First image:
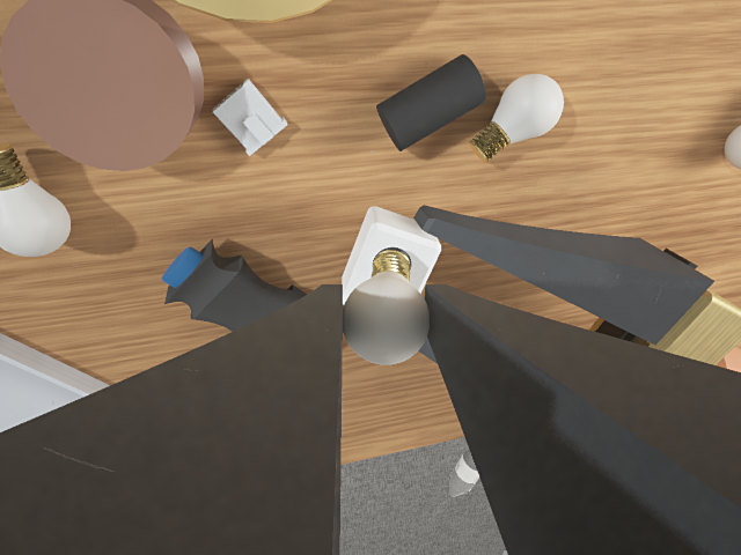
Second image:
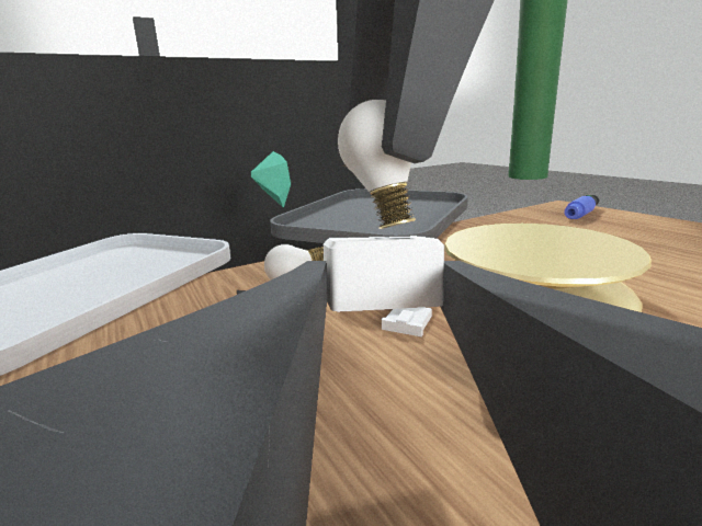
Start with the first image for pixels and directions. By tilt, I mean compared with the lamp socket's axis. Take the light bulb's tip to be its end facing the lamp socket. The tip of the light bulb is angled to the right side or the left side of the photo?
It is angled to the right side.
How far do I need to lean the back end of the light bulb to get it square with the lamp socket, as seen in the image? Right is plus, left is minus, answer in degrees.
11°
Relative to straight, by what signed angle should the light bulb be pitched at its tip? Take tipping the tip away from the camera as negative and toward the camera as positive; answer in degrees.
-8°
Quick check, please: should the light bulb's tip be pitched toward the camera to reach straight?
No
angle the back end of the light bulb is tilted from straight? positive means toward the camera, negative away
-8°
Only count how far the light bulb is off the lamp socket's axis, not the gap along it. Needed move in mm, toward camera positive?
-2.1 mm
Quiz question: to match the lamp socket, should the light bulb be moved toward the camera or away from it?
Away from it
